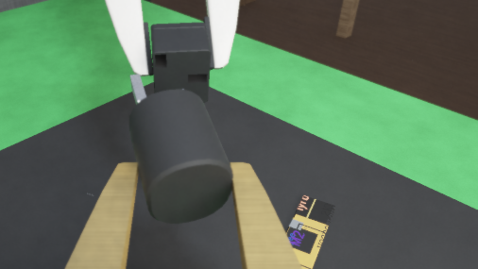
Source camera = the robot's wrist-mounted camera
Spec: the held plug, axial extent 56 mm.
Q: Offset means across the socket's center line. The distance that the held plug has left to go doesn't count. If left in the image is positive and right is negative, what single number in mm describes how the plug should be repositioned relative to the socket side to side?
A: -11.4 mm
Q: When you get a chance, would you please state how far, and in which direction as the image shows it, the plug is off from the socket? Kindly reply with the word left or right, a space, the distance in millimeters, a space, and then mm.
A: left 11.4 mm
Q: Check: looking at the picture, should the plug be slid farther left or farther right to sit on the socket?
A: Farther right
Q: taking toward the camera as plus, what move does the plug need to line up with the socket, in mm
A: -4.1 mm
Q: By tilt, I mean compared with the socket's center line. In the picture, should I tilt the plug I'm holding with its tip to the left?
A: No
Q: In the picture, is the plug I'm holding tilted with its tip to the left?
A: Yes
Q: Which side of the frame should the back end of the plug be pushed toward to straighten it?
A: Left
